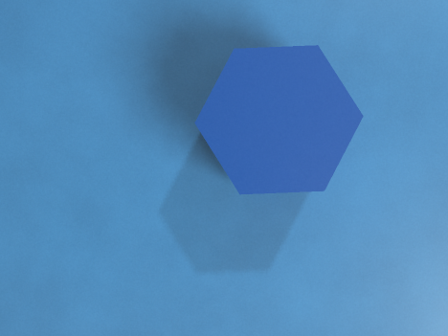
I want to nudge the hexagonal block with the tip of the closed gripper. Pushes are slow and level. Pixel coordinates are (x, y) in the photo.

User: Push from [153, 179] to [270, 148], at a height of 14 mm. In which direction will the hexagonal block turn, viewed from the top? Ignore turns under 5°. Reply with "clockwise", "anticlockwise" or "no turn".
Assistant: anticlockwise
